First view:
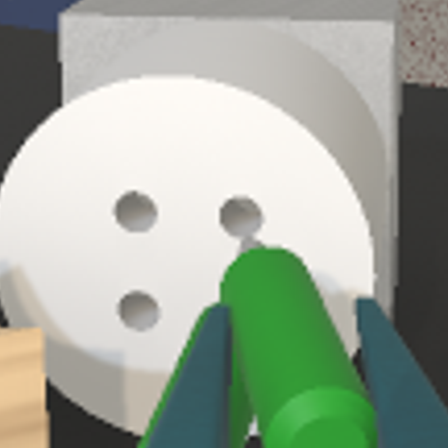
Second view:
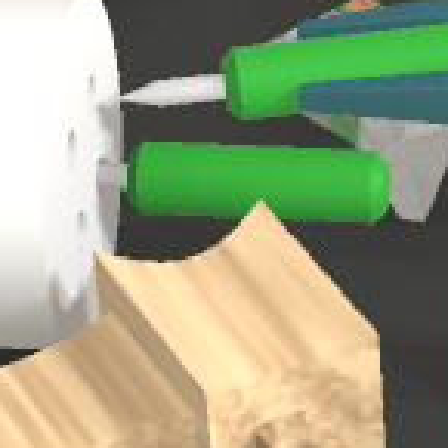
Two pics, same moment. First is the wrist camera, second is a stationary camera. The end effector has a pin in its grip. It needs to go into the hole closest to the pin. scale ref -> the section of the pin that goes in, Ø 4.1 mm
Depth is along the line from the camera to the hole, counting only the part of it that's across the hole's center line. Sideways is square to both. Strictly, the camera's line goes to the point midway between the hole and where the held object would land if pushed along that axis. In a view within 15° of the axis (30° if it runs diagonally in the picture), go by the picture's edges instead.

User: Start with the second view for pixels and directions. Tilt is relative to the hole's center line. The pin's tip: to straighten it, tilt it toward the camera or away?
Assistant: Away, by 14°.

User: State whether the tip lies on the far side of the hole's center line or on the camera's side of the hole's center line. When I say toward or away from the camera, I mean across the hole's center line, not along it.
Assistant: Far side

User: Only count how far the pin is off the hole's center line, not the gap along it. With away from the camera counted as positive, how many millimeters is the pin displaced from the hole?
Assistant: 1.9 mm

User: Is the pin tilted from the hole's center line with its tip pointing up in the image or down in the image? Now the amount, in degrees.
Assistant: 9° down

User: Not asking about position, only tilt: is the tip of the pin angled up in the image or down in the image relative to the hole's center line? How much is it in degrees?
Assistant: 9° down
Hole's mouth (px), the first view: x=240, y=217
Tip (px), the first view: x=245, y=236
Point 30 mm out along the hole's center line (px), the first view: x=200, y=303
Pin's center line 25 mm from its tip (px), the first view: x=274, y=311
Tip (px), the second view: x=120, y=98
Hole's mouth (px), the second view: x=91, y=95
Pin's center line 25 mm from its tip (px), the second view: x=276, y=79
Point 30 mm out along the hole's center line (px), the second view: x=279, y=103
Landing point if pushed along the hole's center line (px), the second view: x=93, y=97
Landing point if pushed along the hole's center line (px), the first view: x=250, y=226
